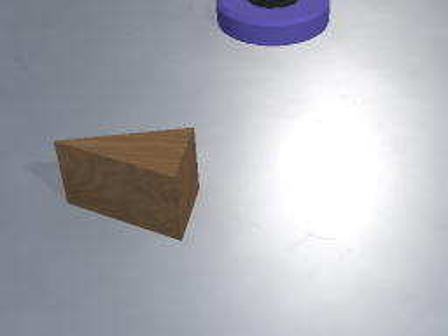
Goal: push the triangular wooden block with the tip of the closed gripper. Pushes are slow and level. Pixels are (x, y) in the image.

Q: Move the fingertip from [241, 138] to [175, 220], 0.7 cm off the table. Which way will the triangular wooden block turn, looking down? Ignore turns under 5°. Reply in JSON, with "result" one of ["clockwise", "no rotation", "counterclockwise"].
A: {"result": "clockwise"}
